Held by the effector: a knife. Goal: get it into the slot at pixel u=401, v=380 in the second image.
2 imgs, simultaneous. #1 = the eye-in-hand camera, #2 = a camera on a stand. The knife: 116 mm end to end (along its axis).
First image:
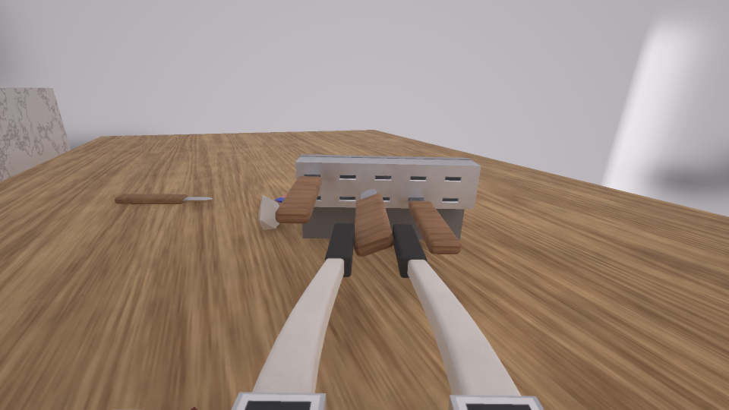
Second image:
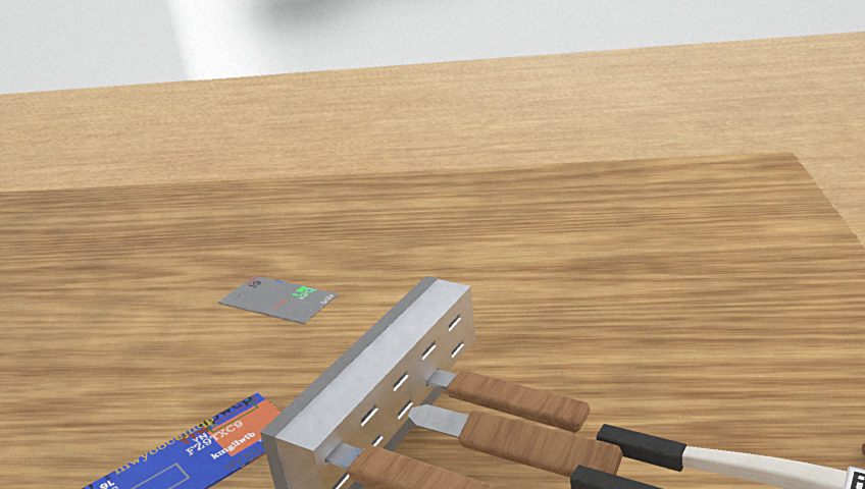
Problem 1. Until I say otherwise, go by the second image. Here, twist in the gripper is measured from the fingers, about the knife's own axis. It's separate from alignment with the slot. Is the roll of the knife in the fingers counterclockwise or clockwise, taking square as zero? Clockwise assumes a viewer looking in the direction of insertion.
Counterclockwise
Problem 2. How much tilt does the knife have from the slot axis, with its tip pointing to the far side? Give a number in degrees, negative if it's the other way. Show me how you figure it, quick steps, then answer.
If it were straight, the knife would be seen about 62° from end-on
It's seen about 58° from end-on
Its rear end leans 62 - 58 = 4° to the near side, so its tip points to the far side
Final answer: 4
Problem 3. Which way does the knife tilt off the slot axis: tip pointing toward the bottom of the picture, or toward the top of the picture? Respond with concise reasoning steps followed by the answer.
Tip at [410, 412]
50 mm back along its center line: [491, 434]
If it were straight, that would be at [493, 437]
The difference has a component of 2.9 px toward the top of the picture
At about 2.01 px/mm, that's 2.9 / 2.01 = 1.4 mm
Its rear end leans asin(1.4 / 50) = 2° that way, so its tip points toward the bottom of the picture
Final answer: Down
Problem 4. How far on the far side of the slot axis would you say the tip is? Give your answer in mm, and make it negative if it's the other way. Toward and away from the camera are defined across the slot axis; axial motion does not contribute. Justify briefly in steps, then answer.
The second image: tip at [410, 412], slot at [401, 380]
The first image: tip at [368, 190], slot at [383, 177]
Let g be the gap along the axis, d the offset away from the second image's camera, and s the offset downward in the second image
s ≈ 15.1 mm
In the second image it looks 9.4 mm out along the axis: 0.87 g + 0.49 d - 0.01 s = 9.4
In the first image it looks 5.7 mm out along the axis: 0.27 g + 0.88 d + 0.38 s = 5.7
Solving: g = 13.3 mm, d = -4.1 mm
Final answer: -4.1
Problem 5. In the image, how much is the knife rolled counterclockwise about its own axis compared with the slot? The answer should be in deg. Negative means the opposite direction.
22
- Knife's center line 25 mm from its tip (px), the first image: [369, 198]
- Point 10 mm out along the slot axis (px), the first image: [384, 180]
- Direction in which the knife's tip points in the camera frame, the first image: [-0.01, -0.28, 0.96]
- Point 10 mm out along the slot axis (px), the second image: [416, 384]
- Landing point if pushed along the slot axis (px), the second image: [389, 406]
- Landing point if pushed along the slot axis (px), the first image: [367, 186]
